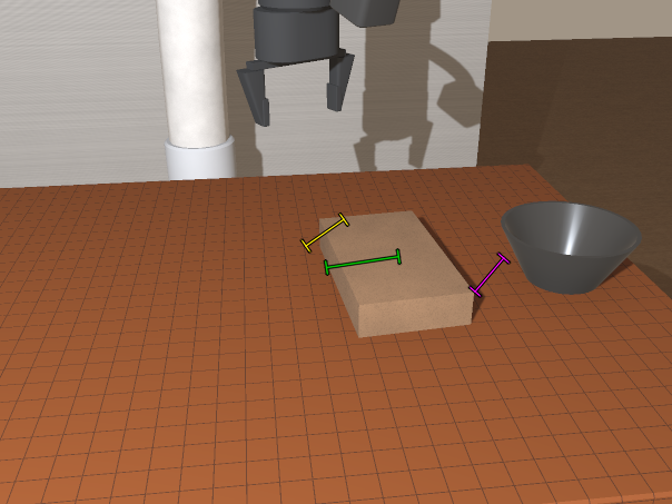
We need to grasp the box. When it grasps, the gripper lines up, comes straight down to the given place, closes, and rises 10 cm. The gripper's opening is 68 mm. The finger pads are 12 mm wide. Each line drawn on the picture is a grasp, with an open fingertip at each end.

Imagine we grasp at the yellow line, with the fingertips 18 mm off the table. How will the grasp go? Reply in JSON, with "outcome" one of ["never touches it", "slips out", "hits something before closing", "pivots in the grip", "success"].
{"outcome": "slips out"}
